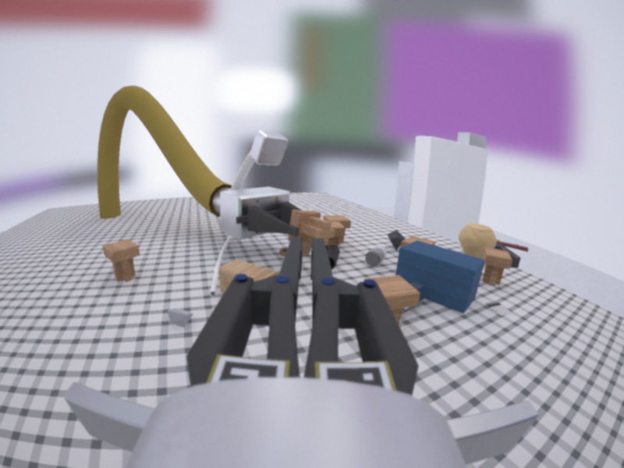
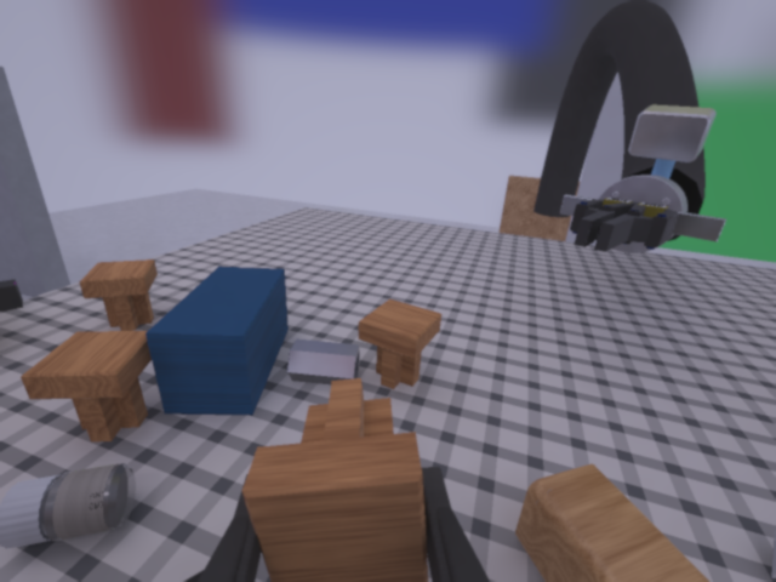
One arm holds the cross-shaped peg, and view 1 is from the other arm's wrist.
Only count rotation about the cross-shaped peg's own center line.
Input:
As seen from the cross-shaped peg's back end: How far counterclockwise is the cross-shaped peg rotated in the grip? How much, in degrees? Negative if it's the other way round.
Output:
8
